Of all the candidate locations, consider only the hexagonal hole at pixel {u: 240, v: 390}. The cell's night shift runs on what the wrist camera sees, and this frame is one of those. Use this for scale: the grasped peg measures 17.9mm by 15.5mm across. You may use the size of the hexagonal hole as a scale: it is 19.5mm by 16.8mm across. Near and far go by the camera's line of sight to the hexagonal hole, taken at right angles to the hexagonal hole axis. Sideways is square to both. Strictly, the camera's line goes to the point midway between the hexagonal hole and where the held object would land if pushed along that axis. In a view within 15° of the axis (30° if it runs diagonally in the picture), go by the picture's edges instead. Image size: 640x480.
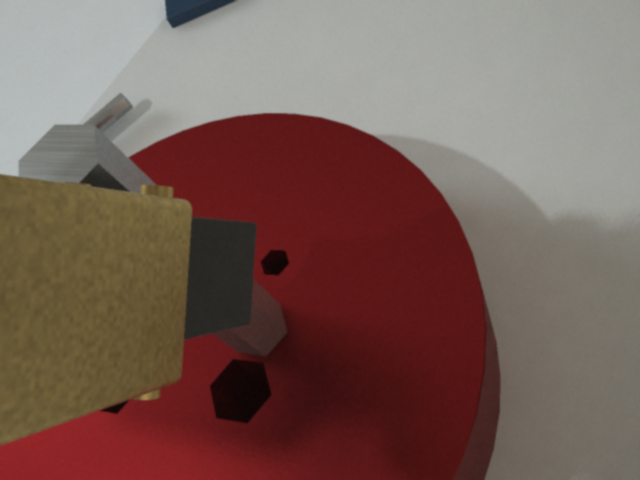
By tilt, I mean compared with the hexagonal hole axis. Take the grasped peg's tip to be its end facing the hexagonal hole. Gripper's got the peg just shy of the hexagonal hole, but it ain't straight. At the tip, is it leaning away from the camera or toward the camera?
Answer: Away
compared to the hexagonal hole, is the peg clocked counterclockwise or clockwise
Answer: clockwise
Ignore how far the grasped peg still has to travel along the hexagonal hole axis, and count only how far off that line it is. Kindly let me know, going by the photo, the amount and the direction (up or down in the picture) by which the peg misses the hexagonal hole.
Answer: Up, 17 mm
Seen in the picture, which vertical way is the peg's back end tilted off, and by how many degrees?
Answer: Down, 2°
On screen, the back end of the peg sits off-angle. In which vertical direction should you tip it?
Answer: Up
